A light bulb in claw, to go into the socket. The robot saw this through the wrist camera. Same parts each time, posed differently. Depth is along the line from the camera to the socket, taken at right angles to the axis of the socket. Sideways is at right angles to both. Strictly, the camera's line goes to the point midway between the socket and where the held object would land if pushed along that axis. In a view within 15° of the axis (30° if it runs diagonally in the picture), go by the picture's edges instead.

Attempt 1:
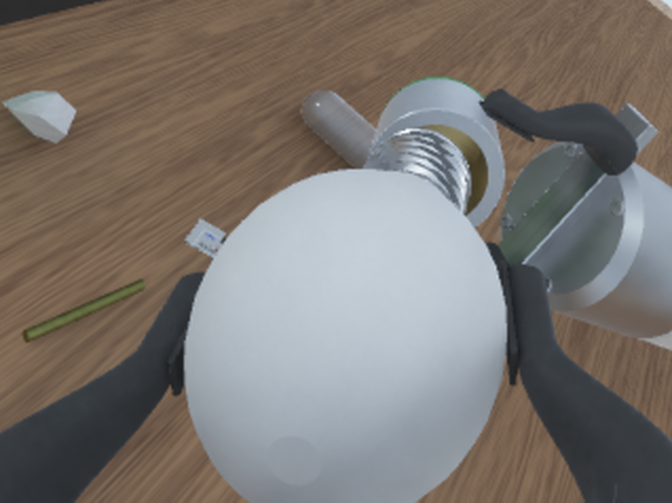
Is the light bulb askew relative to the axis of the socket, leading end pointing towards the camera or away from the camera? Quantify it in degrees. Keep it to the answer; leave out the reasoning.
2° towards
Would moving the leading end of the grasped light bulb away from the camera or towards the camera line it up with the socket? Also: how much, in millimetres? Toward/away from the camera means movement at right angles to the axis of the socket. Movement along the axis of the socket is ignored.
1.7 mm away
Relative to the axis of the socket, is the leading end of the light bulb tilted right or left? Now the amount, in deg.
8° right

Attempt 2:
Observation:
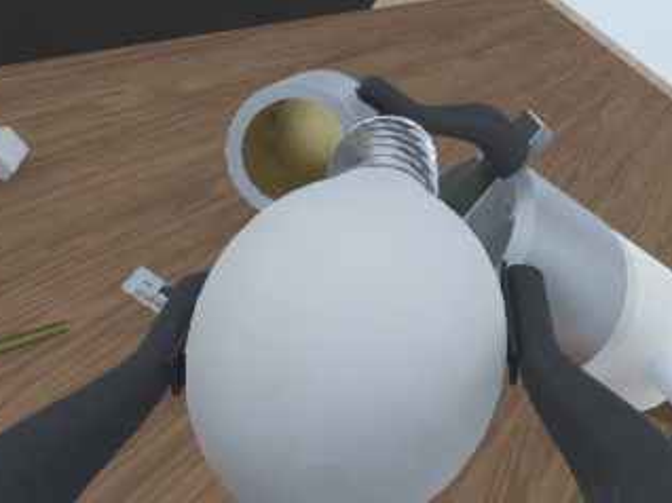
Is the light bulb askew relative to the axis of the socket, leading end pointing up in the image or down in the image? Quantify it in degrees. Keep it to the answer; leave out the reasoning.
15° up
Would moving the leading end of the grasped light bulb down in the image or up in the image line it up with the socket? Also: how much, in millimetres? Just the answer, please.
1.1 mm up
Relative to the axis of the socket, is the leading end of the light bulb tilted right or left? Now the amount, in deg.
2° left

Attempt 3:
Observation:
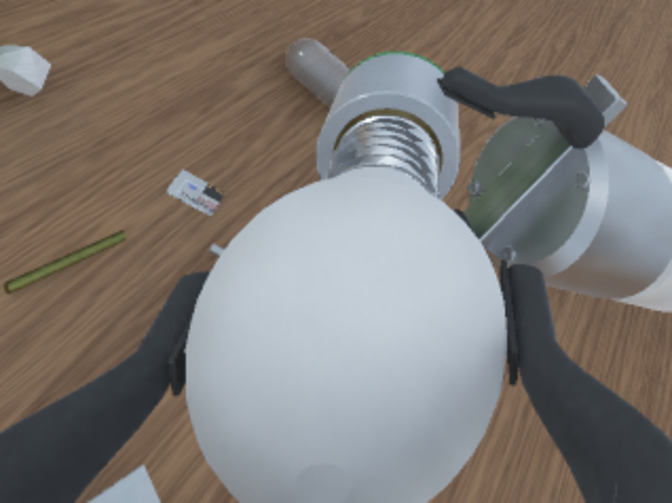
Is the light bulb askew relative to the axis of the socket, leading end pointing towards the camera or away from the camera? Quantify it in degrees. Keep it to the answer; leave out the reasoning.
0°
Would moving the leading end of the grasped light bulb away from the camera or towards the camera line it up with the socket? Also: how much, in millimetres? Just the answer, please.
0.0 mm
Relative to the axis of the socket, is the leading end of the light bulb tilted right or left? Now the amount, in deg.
0°

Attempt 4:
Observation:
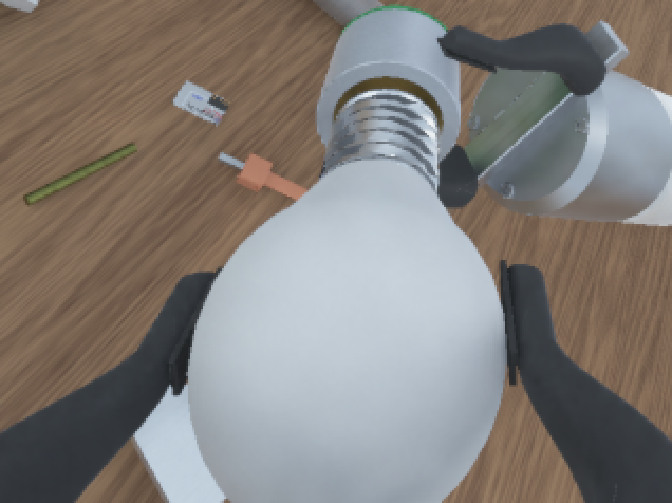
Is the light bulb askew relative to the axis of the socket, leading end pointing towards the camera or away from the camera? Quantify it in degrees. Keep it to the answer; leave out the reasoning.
0°
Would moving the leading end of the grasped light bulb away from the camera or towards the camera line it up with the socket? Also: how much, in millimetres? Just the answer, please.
0.2 mm away
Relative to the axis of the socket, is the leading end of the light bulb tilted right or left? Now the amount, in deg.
0°

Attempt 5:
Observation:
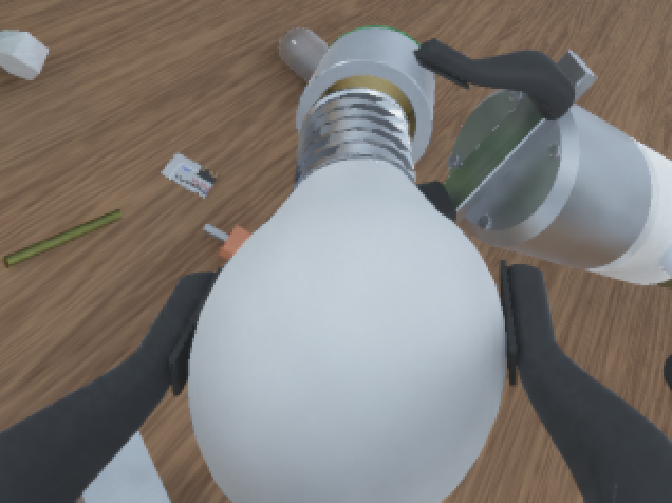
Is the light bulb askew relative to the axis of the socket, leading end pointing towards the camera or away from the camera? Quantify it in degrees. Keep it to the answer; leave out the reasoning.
9° towards
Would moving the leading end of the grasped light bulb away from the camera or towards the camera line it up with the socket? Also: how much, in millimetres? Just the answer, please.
4.6 mm away
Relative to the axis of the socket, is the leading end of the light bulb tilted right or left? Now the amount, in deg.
11° left

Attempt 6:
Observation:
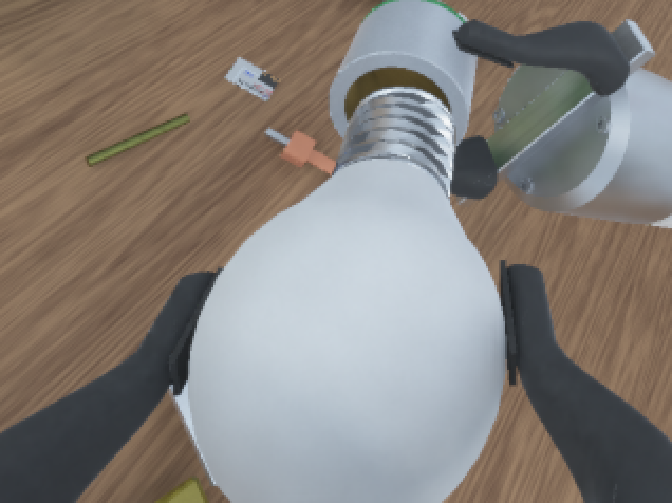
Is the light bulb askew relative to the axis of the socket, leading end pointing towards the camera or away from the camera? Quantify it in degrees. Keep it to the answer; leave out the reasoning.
1° away
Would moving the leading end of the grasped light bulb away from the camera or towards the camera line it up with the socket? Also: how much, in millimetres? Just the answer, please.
0.7 mm away
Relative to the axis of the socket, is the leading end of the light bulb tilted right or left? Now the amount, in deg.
2° left

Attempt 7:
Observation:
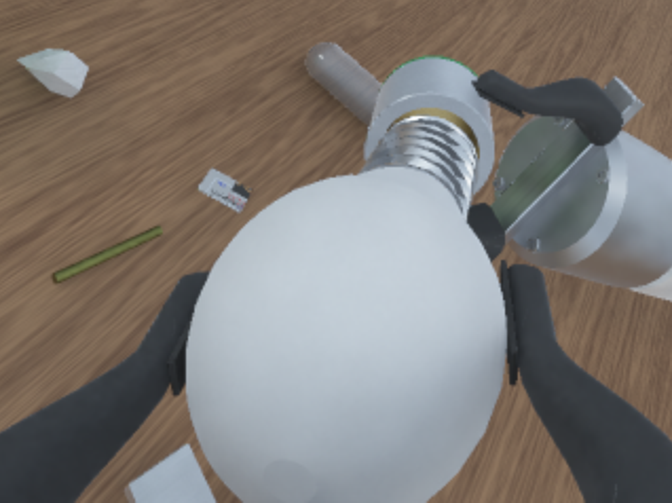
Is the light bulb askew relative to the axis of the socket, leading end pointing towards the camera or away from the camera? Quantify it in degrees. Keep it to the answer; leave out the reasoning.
1° towards
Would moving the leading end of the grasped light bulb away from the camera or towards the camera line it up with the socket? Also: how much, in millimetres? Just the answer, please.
6.5 mm away
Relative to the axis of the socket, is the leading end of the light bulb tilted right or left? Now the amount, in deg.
10° right

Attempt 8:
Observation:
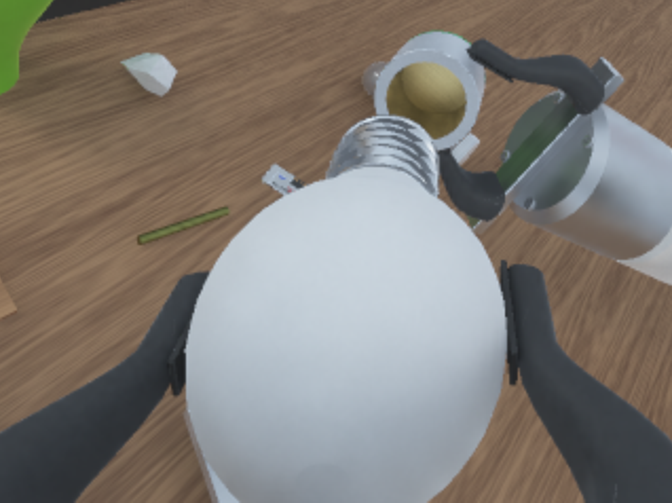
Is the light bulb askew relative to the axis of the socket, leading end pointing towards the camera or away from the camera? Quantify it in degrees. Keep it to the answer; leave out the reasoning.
2° towards
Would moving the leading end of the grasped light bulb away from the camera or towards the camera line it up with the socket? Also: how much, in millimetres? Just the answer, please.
2.8 mm away
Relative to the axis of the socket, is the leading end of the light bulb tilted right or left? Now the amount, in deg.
9° left
